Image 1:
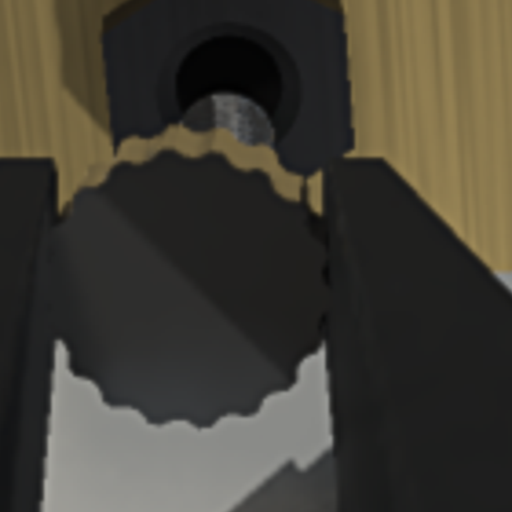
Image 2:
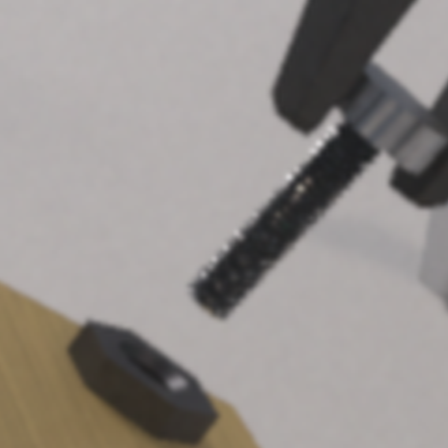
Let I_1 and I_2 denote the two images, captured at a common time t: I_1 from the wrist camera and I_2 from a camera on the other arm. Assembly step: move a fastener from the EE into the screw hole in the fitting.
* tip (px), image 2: [205, 303]

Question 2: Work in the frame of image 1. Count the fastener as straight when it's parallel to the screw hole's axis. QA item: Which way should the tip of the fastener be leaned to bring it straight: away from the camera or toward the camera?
The tip should be leaned 6° toward the camera.
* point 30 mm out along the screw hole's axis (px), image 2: [315, 149]
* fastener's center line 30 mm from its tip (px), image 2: [395, 100]
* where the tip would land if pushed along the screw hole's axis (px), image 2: [156, 369]
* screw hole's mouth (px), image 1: [228, 92]
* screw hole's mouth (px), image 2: [153, 367]
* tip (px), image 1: [225, 138]
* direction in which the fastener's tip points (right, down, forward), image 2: [-0.61, 0.70, 0.37]
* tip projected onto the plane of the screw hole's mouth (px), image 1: [223, 90]
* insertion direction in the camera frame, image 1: [0.00, -0.28, 0.96]
